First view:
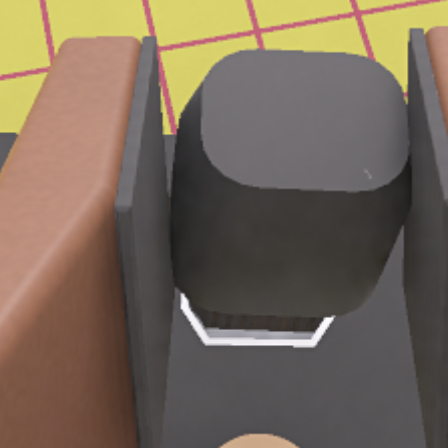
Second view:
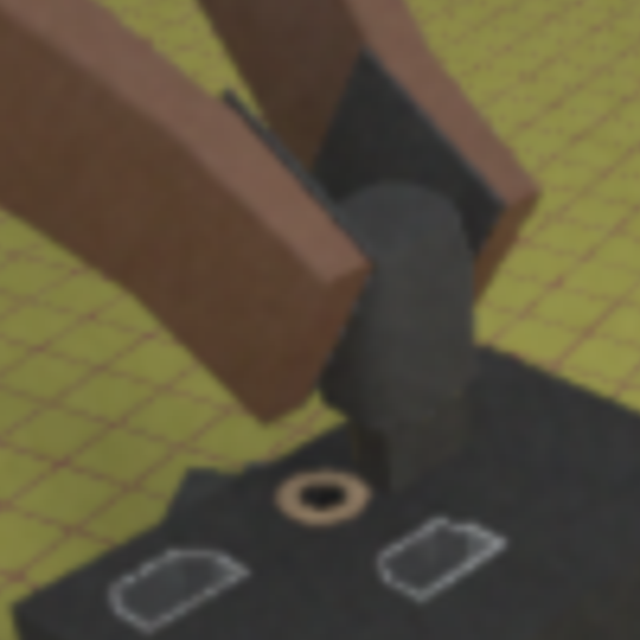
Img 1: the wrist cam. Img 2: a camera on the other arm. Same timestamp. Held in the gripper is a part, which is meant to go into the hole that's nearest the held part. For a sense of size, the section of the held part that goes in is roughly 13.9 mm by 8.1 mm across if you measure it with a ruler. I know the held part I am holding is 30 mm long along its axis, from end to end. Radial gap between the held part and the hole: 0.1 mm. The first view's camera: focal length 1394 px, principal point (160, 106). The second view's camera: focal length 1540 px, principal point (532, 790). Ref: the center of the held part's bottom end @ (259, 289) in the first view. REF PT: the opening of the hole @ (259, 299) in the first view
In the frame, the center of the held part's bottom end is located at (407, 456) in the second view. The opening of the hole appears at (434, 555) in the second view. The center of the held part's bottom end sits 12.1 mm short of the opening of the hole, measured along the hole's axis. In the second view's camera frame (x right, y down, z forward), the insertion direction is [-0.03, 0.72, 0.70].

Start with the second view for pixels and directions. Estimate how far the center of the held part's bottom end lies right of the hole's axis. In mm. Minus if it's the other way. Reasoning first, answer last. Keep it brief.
Tip at (407, 456), hole at (434, 555)
Gap along the axis ≈ 12.1 mm
Pushed straight in, it lands at (409, 541)
Its miss has a component of 24.6 px left
Scale that way ≈ 8.16 px/mm
Offset = 24.6 / 8.16 = 3.0 mm
=> -3.0
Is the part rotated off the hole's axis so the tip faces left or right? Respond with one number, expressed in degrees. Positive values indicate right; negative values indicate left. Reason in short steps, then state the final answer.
Tip at (407, 456)
20 mm back along its center line: (390, 303)
If it were straight, that would be at (402, 297)
The difference has a component of 11.3 px left
At about 9.23 px/mm, that's 11.3 / 9.23 = 1.2 mm
Its rear end leans asin(1.2 / 20) = 3° that way, so its tip points right
=> 3
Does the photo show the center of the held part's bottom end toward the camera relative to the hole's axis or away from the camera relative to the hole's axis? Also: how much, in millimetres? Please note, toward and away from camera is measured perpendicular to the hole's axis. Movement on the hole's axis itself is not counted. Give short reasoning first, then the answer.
The second view: tip at (407, 456), hole at (434, 555)
The first view: tip at (259, 289), hole at (259, 299)
Let g be the gap along the axis, d the offset away from the second view's camera, and s the offset to the right in the second view
s ≈ -3.0 mm
In the second view it looks 11.6 mm out along the axis: 0.81 g + 0.58 d + 0.01 s = 11.6
In the first view it looks 0.9 mm out along the axis: 0.4 g - 0.65 d + 0.64 s = 0.9
Solving: g = 12.1 mm, d = 3.1 mm
=> 3.1 mm away
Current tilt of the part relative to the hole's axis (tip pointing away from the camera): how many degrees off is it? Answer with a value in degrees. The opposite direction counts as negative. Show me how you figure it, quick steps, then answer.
If it were straight, the part would be seen about 58° from end-on
It's seen about 54° from end-on
Its rear end leans 58 - 54 = 4° toward the camera, so its tip points away from the camera
=> 4
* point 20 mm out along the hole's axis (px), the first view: (263, 205)
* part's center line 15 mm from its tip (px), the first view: (279, 212)
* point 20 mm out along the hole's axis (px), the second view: (432, 410)
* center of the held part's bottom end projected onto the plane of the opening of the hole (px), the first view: (257, 340)
